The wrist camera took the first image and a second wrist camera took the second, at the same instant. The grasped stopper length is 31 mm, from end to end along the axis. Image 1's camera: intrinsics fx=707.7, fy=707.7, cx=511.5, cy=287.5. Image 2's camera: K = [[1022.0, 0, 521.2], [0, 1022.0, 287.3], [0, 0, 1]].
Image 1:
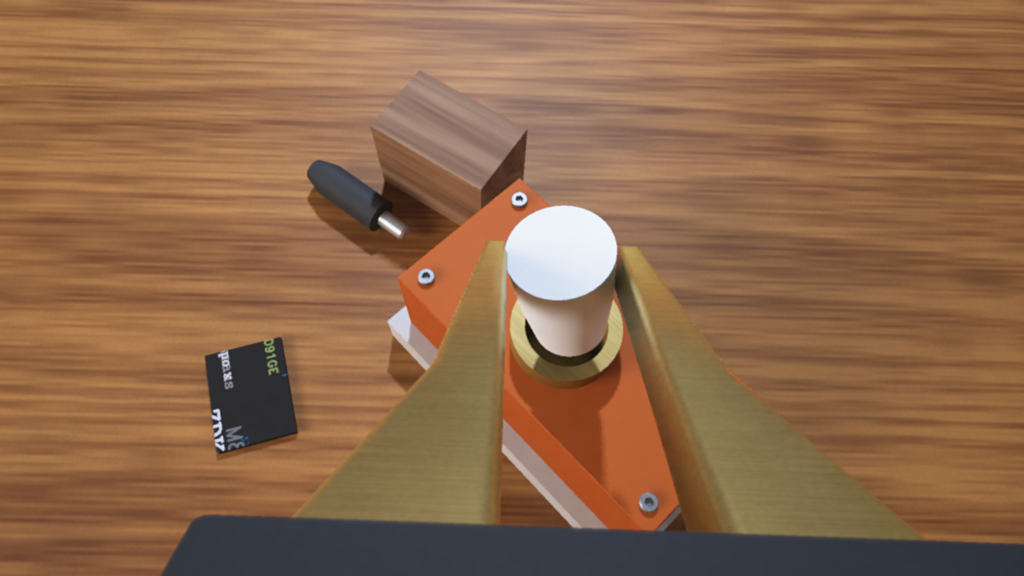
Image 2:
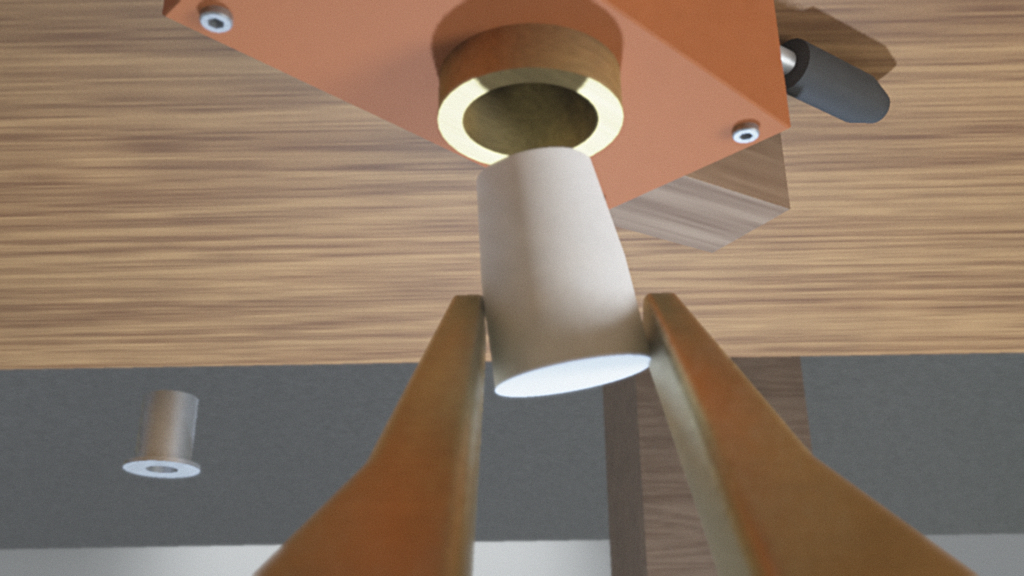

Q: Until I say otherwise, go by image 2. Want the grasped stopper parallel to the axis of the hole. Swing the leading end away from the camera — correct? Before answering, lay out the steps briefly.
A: If it were straight, the grasped stopper would be seen about 60° from end-on
It's seen about 68° from end-on
Its back end leans 68 - 60 = 8° away from the camera, so its leading end points towards the camera
So: Yes
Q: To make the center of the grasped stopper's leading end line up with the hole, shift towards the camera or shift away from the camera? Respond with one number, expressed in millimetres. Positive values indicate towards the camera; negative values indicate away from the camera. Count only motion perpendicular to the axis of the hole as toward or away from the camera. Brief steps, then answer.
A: Image 2: leading end at (533, 172), hole at (530, 122)
Image 1: leading end at (570, 323), hole at (566, 326)
Let g be the gap along the axis, d the offset away from image 2's camera, and s the offset to the right in image 2
s ≈ 0.3 mm
In image 2 it looks 7.3 mm out along the axis: 0.84 g + 0.54 d = 7.3
In image 1 it looks 0.9 mm out along the axis: 0.35 g + 0.9 d - 0.27 s = 0.9
Solving: g = 10.7 mm, d = -3.1 mm
So: -3.1
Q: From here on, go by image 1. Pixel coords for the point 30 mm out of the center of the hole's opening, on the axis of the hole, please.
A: (580, 277)
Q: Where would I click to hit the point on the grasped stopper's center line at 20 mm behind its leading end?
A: (563, 279)
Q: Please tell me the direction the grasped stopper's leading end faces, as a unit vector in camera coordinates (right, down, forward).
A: [0.13, 0.50, 0.85]
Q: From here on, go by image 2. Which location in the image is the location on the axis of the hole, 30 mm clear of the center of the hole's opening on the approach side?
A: (533, 304)
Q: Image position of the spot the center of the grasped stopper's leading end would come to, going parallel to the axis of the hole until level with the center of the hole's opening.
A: (532, 110)
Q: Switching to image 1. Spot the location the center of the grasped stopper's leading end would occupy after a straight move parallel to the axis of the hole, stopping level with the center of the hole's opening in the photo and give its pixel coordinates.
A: (565, 337)
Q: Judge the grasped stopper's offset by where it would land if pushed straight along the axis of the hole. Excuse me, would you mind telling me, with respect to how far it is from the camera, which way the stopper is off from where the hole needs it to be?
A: Too near the camera
